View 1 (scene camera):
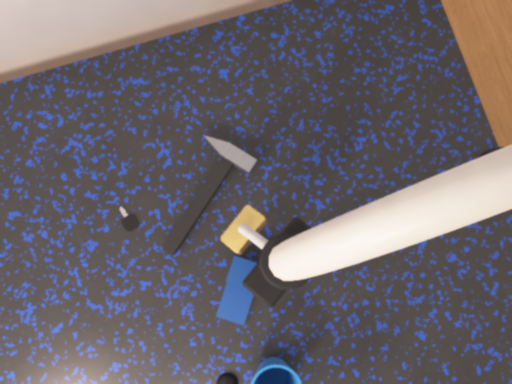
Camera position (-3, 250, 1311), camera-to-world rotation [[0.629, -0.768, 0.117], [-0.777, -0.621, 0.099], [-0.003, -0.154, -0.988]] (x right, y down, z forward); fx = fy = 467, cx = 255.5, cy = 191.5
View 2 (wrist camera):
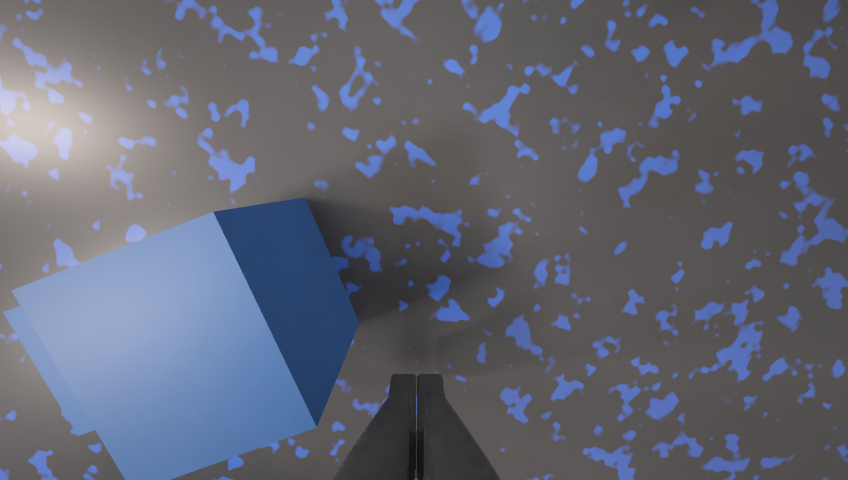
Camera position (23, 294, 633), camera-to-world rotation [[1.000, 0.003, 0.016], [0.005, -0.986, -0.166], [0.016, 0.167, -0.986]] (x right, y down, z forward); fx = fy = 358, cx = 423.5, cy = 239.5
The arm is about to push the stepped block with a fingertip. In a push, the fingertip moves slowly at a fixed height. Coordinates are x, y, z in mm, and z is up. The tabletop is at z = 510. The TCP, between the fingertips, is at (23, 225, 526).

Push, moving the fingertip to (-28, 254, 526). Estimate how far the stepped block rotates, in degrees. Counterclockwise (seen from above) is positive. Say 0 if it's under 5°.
25
